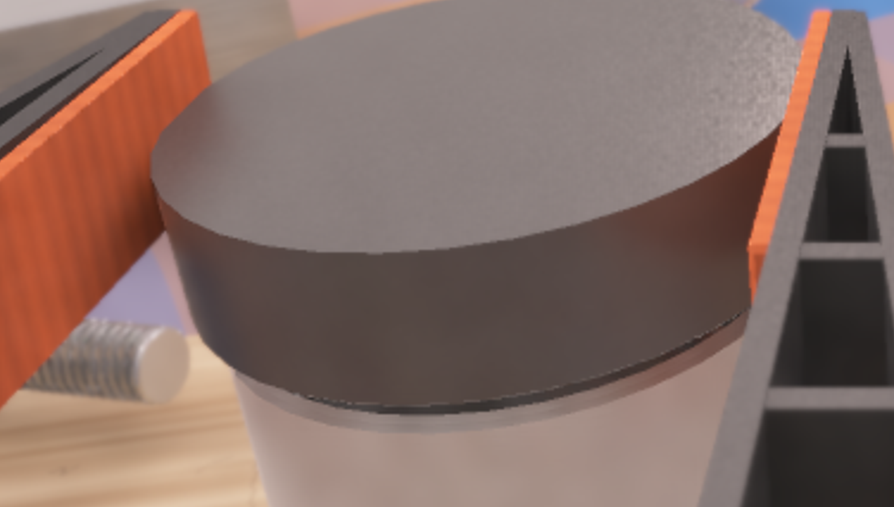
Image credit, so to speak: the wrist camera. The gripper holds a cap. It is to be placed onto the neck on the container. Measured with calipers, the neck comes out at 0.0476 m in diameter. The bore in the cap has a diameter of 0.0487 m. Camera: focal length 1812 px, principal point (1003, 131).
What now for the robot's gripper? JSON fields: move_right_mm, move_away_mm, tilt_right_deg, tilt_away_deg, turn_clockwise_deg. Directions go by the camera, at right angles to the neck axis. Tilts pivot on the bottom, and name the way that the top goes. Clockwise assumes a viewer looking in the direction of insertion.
{"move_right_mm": -0.1, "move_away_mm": -0.3, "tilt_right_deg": 0, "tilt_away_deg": 0, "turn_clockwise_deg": 0}
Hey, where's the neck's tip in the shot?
(519, 260)
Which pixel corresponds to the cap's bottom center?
(516, 234)
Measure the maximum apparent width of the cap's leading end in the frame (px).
637
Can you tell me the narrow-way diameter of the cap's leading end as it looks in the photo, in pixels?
280
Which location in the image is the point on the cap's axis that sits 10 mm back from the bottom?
(495, 127)
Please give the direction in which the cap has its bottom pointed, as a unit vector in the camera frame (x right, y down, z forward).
[0.05, 0.90, 0.43]
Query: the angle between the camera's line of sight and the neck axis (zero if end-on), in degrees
62
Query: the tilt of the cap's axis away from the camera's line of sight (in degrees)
63
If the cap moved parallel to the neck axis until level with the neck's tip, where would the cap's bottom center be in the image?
(520, 258)
